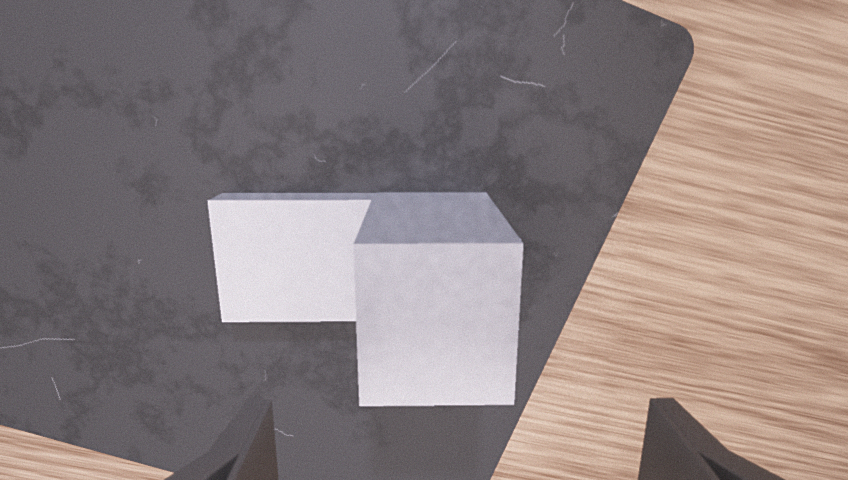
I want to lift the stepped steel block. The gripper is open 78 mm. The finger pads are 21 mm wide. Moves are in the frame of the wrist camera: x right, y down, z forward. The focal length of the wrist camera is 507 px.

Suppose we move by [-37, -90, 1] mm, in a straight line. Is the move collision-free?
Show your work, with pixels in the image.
Path of the gripper's tip: [460, 441] to [287, 19]
Height above the table: 76 mm to 49 mm
Nothing is in the way.
Answer: Yes

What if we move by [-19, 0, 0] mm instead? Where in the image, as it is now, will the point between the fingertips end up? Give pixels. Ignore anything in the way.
[369, 441]

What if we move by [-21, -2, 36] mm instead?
[377, 384]
